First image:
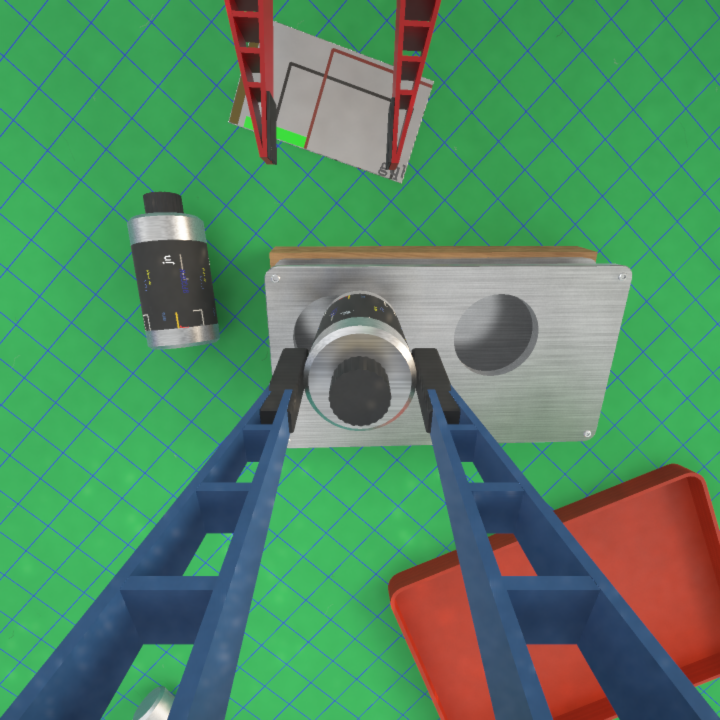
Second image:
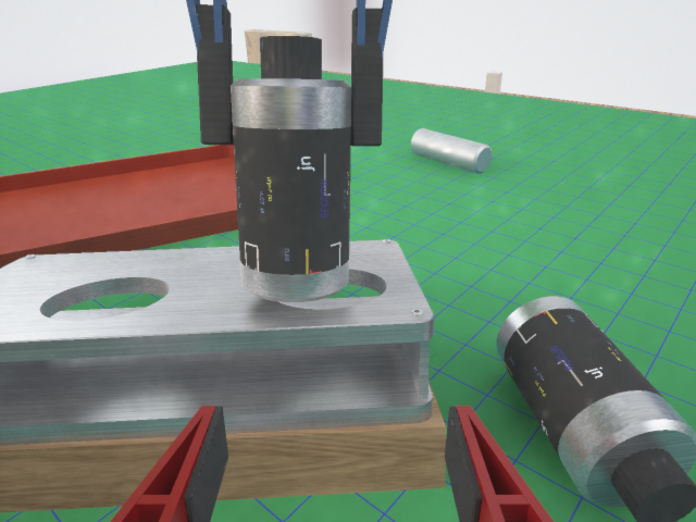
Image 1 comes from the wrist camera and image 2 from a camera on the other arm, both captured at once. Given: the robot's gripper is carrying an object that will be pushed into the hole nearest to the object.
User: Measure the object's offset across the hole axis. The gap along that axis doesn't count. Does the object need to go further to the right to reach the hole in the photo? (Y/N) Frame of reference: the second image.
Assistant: Y
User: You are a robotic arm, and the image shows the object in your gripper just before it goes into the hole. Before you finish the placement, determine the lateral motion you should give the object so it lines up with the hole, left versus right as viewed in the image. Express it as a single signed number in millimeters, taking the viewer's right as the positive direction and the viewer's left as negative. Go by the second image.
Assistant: +11.7 mm
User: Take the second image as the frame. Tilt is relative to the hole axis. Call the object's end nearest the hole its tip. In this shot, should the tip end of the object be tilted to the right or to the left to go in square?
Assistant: It should be tilted to the right.
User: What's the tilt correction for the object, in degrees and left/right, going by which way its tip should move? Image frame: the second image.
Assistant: 3° right
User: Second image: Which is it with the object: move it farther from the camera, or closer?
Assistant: Move it farther from the camera, 5.4 mm.
